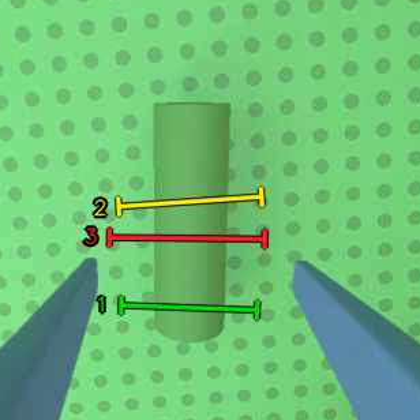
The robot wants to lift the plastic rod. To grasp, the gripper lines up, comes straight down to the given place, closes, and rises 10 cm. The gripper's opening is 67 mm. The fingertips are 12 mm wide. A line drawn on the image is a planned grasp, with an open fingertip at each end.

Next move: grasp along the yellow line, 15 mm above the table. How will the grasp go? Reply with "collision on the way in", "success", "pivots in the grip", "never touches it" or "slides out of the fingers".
success
